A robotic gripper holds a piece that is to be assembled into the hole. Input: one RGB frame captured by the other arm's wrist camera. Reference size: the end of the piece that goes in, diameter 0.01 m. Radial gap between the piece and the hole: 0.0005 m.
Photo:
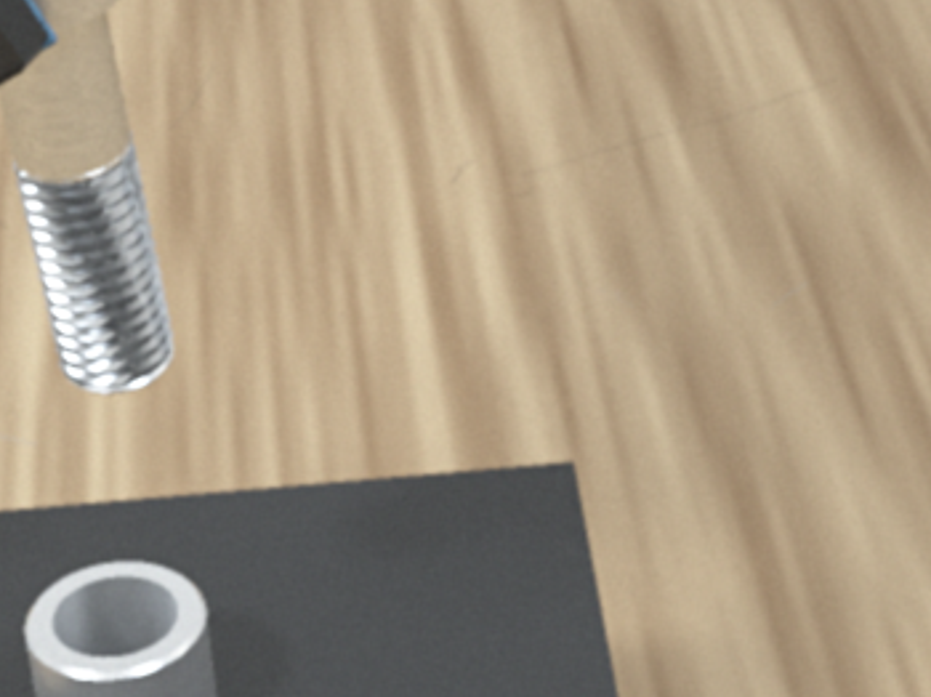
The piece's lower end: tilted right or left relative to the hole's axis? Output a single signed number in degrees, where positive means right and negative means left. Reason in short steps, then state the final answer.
Lower end at (118, 359)
30 mm back along its center line: (55, 68)
If it were straight, that would be at (76, 48)
The difference has a component of 23.7 px left
At about 12.75 px/mm, that's 23.7 / 12.75 = 1.9 mm
Its top leans asin(1.9 / 30) = 4° that way, so its lower end points right
So: +4

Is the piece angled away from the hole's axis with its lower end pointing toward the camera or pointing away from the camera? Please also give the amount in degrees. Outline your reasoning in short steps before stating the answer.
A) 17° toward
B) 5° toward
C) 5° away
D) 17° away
If it were straight, the piece would be seen about 56° from end-on
It's seen about 51° from end-on
Its top leans 56 - 51 = 5° toward the camera, so its lower end points away from the camera
So: C

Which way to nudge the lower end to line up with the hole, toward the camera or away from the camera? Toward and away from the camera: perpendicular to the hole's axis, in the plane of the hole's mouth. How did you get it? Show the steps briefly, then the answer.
Lower end at (118, 359), hole at (115, 616)
Gap along the axis ≈ 21.9 mm
Pushed straight in, it lands at (145, 561)
Its miss has a component of 49.6 px away from the camera
Scale that way ≈ 7.09 px/mm
Offset = 49.6 / 7.09 = 7.0 mm
So: Toward
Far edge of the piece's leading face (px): (113, 325)
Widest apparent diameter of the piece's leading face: 113 px
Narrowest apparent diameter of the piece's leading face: 70 px
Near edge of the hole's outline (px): (120, 656)
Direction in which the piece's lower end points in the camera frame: [0.11, 0.77, 0.63]
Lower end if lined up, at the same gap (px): (85, 411)
